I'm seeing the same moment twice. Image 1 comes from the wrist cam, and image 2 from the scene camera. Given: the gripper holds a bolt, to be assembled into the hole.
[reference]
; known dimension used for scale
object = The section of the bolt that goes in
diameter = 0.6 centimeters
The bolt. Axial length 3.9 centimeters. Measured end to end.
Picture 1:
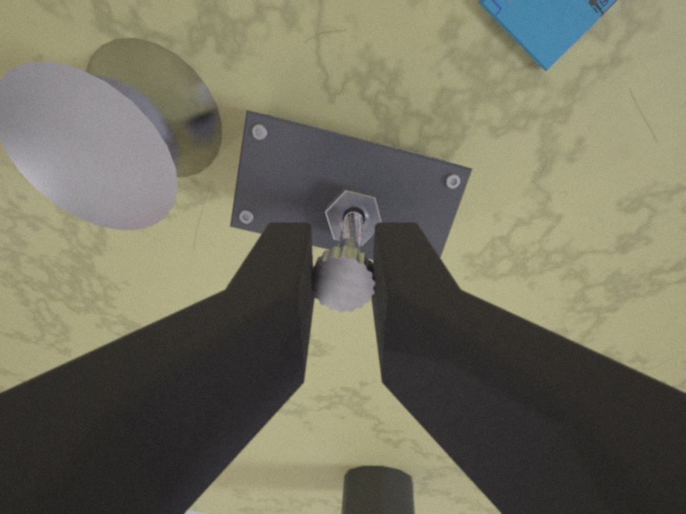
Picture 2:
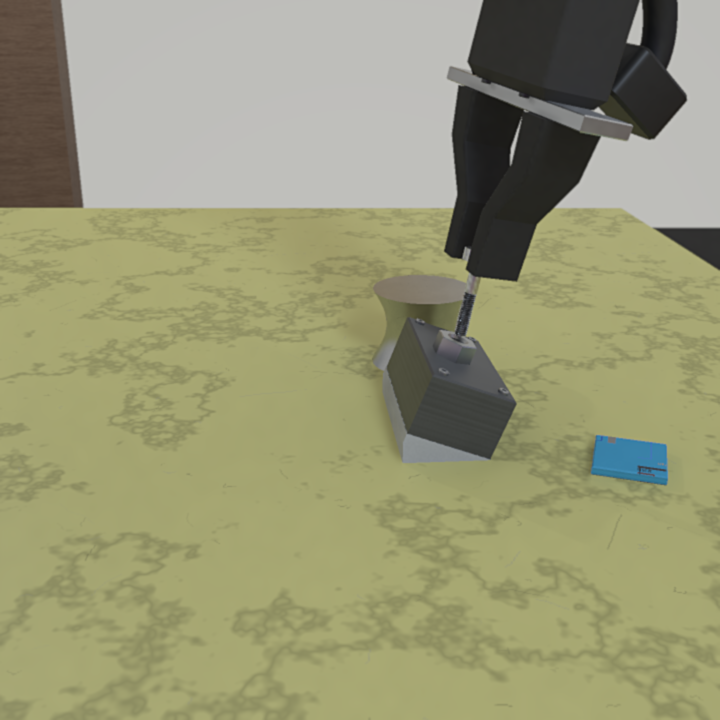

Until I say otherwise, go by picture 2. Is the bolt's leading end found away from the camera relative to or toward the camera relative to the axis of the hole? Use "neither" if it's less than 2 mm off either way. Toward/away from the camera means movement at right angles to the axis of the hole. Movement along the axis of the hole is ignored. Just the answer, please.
neither

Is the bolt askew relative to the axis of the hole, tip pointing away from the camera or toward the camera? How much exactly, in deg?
0°

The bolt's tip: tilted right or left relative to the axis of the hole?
Right

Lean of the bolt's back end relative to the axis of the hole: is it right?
No
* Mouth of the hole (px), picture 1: (354, 219)
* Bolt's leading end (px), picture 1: (353, 220)
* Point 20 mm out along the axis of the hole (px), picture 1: (356, 236)
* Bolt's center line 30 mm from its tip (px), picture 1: (345, 265)
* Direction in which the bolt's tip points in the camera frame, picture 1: [0.09, -0.46, 0.89]
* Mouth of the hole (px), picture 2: (458, 338)
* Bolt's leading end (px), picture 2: (459, 335)
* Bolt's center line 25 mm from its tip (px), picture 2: (473, 281)
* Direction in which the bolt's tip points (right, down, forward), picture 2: [-0.21, 0.93, 0.29]
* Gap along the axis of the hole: 1.8 mm
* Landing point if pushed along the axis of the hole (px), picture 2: (458, 338)
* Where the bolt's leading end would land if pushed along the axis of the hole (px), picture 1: (353, 218)
